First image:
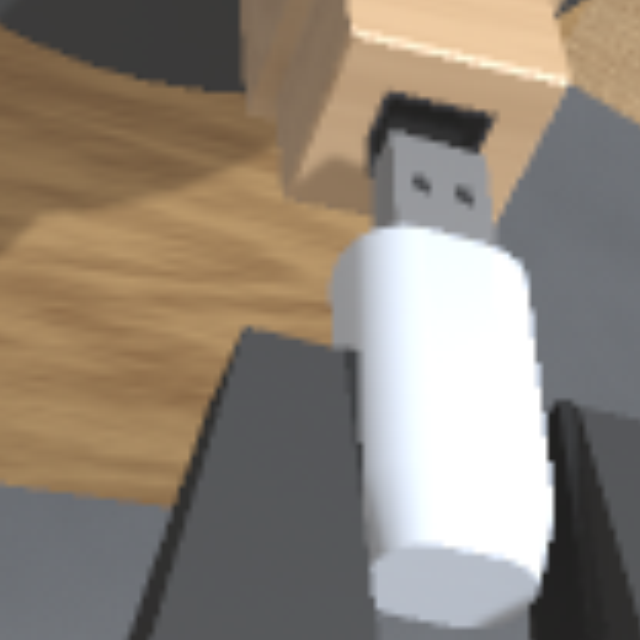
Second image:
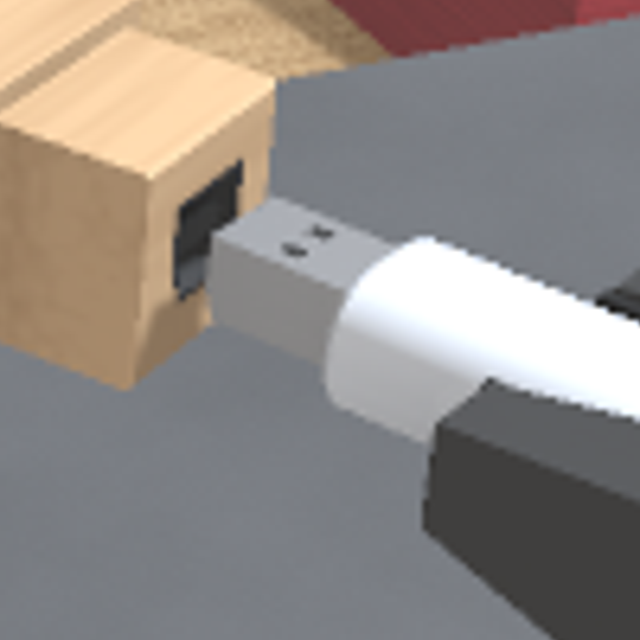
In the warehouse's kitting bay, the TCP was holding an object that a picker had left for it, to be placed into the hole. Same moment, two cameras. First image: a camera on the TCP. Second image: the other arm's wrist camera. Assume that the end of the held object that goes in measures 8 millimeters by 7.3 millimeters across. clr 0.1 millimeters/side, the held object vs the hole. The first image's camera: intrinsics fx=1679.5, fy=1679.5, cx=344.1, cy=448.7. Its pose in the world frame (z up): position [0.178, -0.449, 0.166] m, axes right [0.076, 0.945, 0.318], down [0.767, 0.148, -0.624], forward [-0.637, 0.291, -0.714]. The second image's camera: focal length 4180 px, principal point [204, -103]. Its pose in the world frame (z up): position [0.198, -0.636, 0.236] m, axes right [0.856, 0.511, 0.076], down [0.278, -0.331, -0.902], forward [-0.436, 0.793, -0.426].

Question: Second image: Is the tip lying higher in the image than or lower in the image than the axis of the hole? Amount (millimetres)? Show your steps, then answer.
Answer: Tip at [235, 258], hole at [205, 234]
Gap along the axis ≈ 2.6 mm
Pushed straight in, it lands at [204, 247]
Its miss has a component of 12.8 px down in the image
Scale that way ≈ 14.01 px/mm
Offset = 12.8 / 14.01 = 0.9 mm
Answer: 0.9 mm lower

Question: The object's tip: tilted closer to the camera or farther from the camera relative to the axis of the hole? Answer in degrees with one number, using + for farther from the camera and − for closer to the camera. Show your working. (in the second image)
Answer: If it were straight, the object would be seen about 66° from end-on
It's seen about 64° from end-on
Its back end leans 66 - 64 = 2° closer to the camera, so its tip points farther from the camera
Answer: 2
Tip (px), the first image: [421, 175]
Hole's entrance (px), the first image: [423, 144]
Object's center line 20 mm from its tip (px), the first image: [434, 359]
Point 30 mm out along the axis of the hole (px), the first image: [469, 429]
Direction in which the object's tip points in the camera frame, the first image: [-0.02, -0.77, 0.64]
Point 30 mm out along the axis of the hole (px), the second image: [581, 371]
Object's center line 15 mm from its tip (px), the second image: [413, 334]
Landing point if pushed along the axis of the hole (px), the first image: [418, 153]
